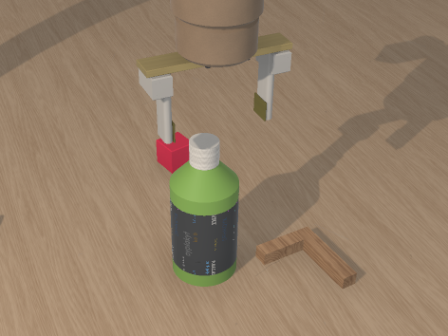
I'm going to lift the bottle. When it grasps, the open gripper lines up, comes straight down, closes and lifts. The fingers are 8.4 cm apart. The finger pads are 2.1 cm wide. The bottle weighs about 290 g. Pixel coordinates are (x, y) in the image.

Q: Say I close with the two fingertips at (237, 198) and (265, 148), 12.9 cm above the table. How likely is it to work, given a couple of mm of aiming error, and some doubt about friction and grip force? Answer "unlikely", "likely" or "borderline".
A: unlikely
